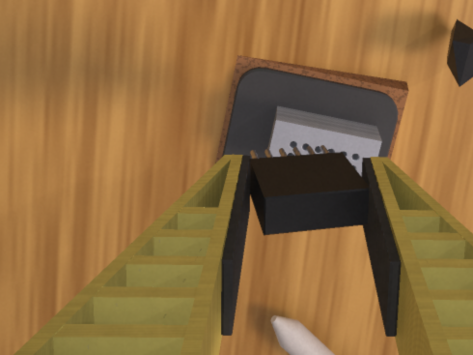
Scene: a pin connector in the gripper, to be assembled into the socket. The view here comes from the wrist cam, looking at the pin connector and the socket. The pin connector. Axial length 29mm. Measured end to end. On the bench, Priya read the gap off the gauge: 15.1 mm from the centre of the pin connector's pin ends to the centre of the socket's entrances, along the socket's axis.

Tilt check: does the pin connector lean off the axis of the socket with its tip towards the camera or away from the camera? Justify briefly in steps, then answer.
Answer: Tip at (288, 156)
20 mm back along its center line: (307, 192)
If it were straight, that would be at (287, 197)
The difference has a component of 3.1 px towards the camera
At about 4.28 px/mm, that's 3.1 / 4.28 = 0.7 mm
Its rear end leans asin(0.7 / 20) = 2° that way, so its tip points away from the camera
Answer: Away
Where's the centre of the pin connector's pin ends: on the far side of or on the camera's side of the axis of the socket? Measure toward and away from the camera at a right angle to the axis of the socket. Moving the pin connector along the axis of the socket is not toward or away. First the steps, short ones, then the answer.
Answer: Tip at (288, 156), socket at (323, 156)
Gap along the axis ≈ 15.1 mm
Pushed straight in, it lands at (289, 132)
Its miss has a component of 25.4 px towards the camera
Scale that way ≈ 3.43 px/mm
Offset = 25.4 / 3.43 = 7.4 mm
Answer: Camera's side
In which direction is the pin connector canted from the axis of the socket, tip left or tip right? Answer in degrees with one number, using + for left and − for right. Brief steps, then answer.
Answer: Tip at (288, 156)
20 mm back along its center line: (307, 192)
If it were straight, that would be at (287, 197)
The difference has a component of 20.5 px right
At about 4.65 px/mm, that's 20.5 / 4.65 = 4.4 mm
Its rear end leans asin(4.4 / 20) = 13° that way, so its tip points left
Answer: 13
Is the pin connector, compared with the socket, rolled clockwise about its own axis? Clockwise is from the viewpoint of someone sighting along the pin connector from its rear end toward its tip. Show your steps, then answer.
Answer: Across its tip, its midline runs from (253, 159) to (322, 154)
Matched to the socket, that would run from (253, 153) to (321, 160)
So it's rolled about 11° counterclockwise
Answer: No
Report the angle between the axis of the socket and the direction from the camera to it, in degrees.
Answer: 25°
